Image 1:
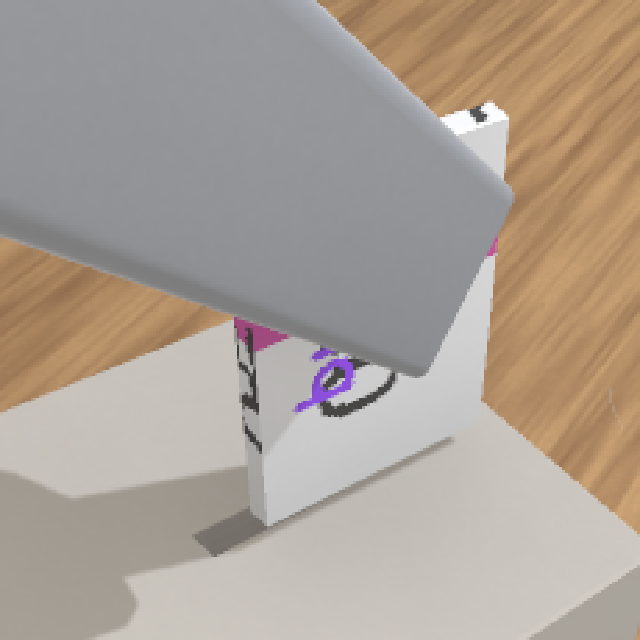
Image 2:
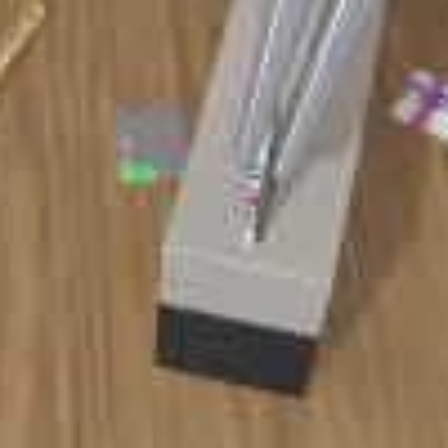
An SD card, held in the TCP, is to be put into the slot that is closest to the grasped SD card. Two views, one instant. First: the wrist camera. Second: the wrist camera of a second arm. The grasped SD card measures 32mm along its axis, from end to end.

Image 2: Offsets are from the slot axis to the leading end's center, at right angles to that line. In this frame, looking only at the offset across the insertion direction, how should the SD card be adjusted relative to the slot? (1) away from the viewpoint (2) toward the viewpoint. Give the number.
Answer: 1
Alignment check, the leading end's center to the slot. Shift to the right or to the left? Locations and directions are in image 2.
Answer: right
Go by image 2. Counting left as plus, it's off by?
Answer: 2 mm
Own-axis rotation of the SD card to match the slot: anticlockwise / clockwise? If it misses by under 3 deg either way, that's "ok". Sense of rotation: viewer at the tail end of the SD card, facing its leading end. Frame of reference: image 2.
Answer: ok
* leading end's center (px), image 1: (371, 465)
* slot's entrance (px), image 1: (321, 486)
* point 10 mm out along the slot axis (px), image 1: (319, 403)
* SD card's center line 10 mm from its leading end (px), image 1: (372, 381)
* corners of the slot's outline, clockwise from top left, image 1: (191, 536), (416, 423), (437, 441), (214, 557)
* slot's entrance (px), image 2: (266, 204)
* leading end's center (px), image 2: (257, 210)
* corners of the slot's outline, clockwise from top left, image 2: (270, 166), (280, 168), (262, 243), (251, 240)
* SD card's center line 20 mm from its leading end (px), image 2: (263, 166)
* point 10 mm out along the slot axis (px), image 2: (269, 182)
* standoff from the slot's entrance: 2 mm
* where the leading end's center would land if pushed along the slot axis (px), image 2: (256, 214)
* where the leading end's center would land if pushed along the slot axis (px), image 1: (371, 480)
